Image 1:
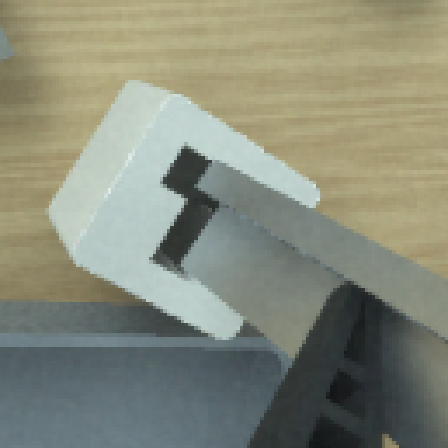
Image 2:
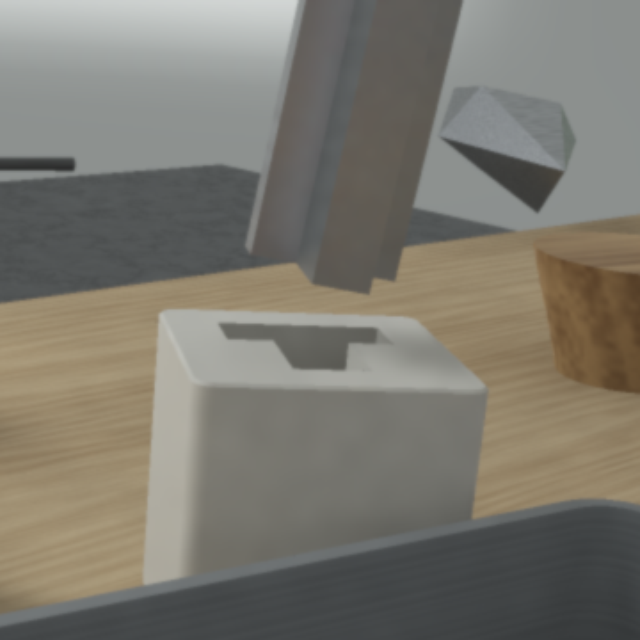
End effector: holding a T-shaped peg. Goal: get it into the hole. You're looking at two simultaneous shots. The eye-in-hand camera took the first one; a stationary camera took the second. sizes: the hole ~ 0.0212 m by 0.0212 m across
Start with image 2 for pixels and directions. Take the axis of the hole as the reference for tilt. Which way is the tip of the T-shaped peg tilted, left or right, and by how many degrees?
Left, 7 degrees
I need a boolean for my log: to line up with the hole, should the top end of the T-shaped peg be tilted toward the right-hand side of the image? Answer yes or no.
no
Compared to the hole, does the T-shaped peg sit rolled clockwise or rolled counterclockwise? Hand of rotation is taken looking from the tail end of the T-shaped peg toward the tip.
clockwise
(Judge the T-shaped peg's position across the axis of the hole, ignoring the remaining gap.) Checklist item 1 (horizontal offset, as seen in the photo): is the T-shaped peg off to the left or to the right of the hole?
Right
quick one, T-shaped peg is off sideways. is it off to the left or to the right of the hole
to the right
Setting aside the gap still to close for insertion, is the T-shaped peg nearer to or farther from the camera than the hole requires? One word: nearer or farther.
farther
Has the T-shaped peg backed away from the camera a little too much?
Yes
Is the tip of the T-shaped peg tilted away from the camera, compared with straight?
No
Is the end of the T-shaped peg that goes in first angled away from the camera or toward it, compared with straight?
toward
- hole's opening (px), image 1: (202, 223)
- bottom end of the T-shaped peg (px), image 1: (224, 231)
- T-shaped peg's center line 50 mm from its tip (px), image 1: (372, 329)
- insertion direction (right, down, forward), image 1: [-0.42, -0.26, 0.87]
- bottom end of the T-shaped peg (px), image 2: (327, 273)
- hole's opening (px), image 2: (314, 346)
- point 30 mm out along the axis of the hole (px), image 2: (338, 99)
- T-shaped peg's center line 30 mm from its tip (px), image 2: (385, 25)
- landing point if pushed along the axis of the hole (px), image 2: (321, 344)
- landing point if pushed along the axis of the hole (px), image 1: (210, 220)
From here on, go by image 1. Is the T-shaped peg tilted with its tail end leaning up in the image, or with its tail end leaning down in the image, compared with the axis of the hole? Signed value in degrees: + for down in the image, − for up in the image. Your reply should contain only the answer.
4
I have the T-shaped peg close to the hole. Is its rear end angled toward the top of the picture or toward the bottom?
Bottom
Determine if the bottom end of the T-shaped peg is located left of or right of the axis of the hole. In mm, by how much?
right, 1.6 mm
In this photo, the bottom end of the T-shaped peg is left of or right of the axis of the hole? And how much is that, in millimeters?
right, 1.6 mm
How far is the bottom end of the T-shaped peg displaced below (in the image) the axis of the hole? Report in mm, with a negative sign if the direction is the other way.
-0.4
